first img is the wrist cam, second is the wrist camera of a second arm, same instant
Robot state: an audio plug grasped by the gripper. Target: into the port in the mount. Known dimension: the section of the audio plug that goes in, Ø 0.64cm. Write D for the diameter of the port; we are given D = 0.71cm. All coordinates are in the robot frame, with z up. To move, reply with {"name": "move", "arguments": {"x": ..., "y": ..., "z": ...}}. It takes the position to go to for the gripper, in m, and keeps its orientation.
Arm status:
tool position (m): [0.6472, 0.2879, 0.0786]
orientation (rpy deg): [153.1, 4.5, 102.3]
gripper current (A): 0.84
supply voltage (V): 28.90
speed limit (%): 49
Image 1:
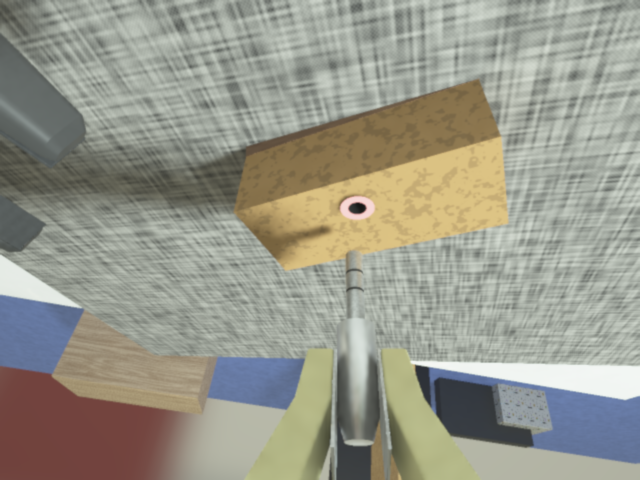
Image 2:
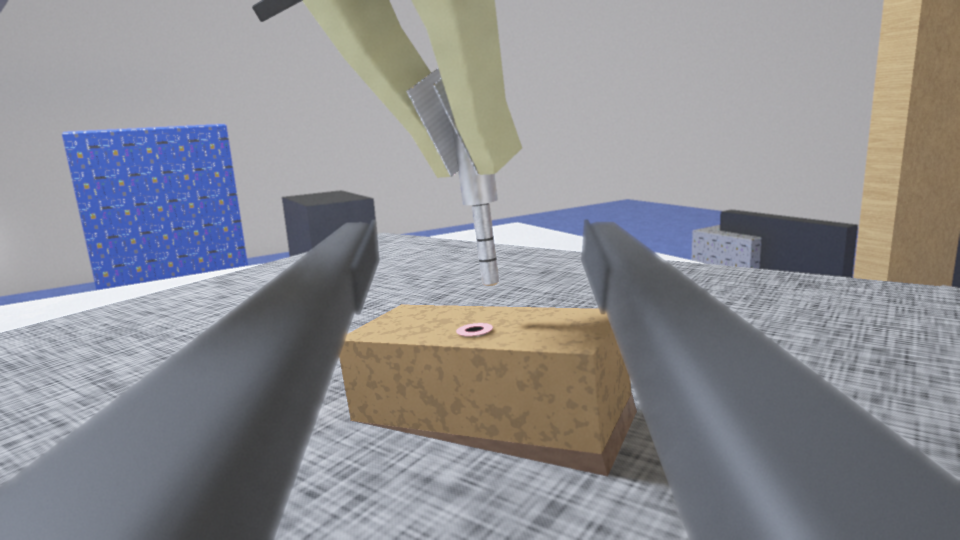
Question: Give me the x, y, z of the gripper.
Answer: [0.6472, 0.2879, 0.0786]
